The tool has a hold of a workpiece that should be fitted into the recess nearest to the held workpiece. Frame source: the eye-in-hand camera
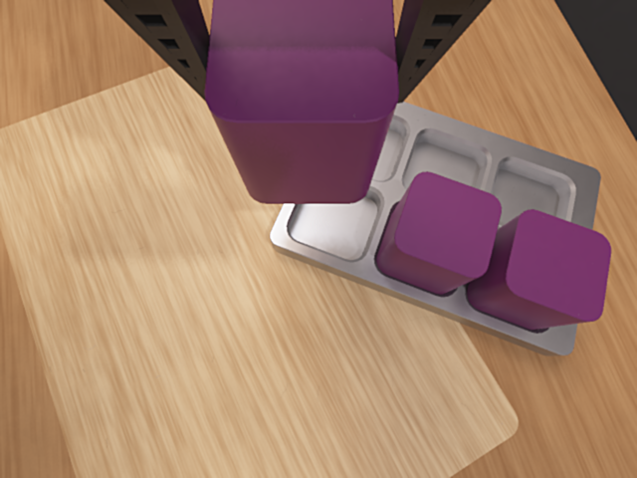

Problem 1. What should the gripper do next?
Swing the workpiece's upper end 2 degrees right and 3 degrees away from the camera, pivoting on its leading end. Turn it 21 degrees clockwise, as seen from its upper end. Move the workpiece 17.6 mm right and 8.4 mm away from the camera. Then slide it straight in.
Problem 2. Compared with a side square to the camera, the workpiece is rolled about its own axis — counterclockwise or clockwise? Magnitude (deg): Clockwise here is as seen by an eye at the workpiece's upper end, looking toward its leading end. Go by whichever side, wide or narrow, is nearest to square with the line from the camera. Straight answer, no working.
Clockwise, 3 degrees
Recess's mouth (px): x=336, y=213
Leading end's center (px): x=308, y=148
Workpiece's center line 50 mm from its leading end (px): x=303, y=55
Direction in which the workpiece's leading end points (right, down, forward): [0.00, 0.26, 0.96]
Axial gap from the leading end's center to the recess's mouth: 84.6 mm
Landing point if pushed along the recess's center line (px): x=305, y=222
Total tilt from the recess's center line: 4 degrees
